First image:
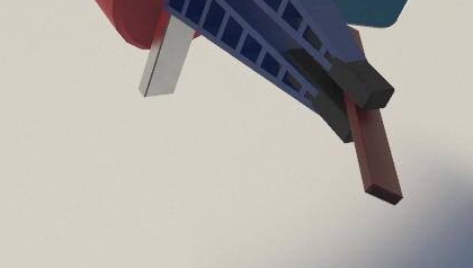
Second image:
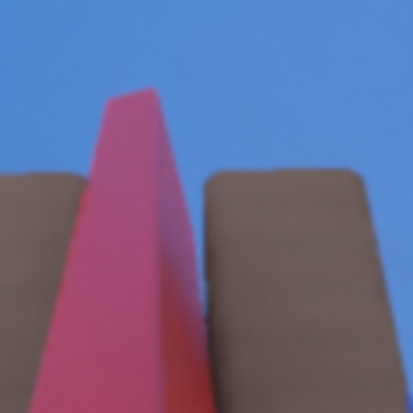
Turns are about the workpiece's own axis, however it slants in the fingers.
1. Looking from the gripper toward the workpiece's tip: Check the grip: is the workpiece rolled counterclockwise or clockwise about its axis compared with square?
Counterclockwise
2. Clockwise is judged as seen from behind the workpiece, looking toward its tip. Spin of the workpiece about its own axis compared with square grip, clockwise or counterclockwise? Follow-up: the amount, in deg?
Counterclockwise, 13°
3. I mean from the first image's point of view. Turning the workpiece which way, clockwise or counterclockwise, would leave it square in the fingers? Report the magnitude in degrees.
Counterclockwise, 13°
